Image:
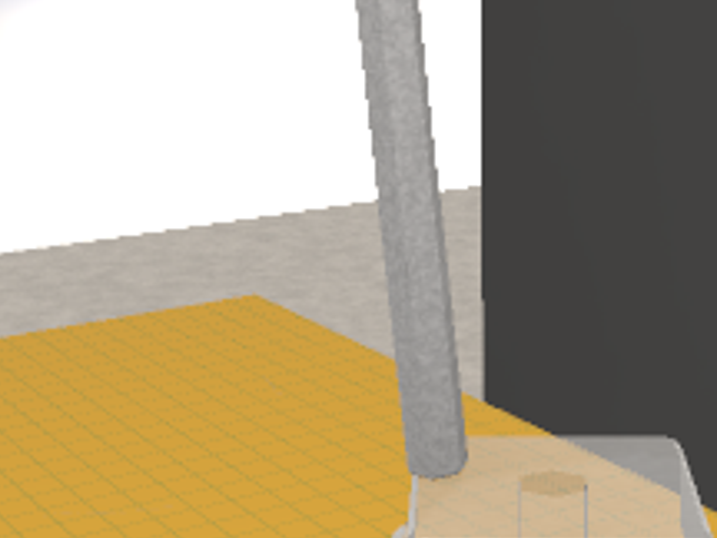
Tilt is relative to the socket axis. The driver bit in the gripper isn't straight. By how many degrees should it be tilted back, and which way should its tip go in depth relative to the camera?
4°, tip toward the camera
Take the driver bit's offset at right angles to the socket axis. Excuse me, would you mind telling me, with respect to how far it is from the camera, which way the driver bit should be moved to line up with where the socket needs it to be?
Nearer the camera
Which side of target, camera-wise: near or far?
Far.
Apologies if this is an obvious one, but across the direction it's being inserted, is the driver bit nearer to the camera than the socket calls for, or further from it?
further
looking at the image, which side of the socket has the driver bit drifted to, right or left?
left
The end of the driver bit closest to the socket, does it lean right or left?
It leans right.
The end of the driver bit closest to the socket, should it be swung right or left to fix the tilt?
It should be swung left.
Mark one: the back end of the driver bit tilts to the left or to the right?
left
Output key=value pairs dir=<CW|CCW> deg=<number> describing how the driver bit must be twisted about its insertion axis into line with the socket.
dir=CCW deg=12
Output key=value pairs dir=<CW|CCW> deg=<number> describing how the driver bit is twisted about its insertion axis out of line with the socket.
dir=CW deg=12
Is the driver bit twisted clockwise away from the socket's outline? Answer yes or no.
Yes
